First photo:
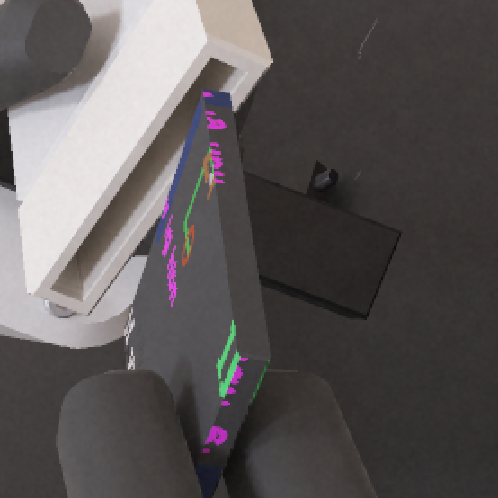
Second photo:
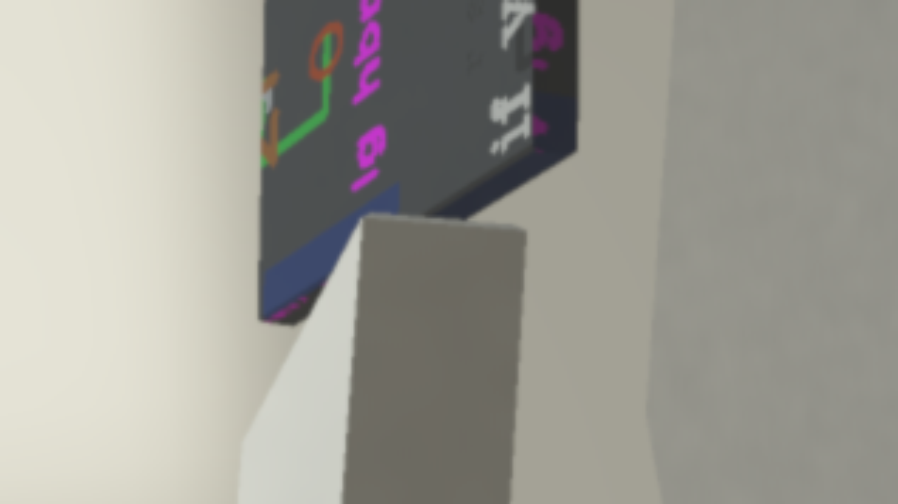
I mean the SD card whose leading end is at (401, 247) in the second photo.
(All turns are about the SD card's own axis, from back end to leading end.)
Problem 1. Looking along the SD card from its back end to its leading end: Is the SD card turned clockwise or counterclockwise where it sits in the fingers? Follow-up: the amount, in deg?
5° clockwise
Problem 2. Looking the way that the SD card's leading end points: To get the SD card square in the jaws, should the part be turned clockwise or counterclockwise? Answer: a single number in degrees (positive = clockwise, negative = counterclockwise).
-5
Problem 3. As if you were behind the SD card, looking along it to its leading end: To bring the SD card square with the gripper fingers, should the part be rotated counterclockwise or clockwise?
counterclockwise
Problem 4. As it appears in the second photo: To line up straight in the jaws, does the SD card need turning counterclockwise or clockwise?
clockwise
